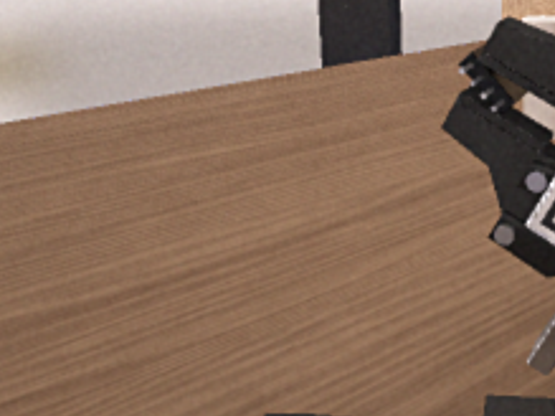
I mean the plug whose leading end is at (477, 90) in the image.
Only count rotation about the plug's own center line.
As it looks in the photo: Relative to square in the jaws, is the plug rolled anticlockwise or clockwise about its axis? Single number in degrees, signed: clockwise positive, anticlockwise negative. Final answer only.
19
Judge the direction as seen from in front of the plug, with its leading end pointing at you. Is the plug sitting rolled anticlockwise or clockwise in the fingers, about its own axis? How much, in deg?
clockwise, 19°
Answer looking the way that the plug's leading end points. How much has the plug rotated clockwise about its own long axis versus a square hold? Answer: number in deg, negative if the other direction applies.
-19
